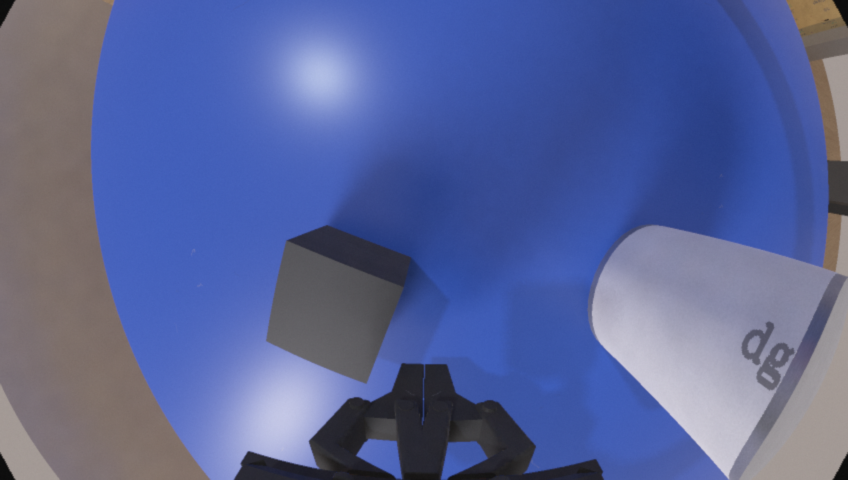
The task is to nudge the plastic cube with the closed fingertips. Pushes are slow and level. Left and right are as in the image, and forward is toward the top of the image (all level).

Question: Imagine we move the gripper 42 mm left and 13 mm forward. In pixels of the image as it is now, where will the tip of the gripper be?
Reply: [317, 342]

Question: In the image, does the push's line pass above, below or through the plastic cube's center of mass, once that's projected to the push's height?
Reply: Below it

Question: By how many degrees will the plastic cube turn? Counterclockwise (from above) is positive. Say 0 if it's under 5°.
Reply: -52

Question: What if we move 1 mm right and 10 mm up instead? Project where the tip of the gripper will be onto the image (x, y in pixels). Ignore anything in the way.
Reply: [426, 389]
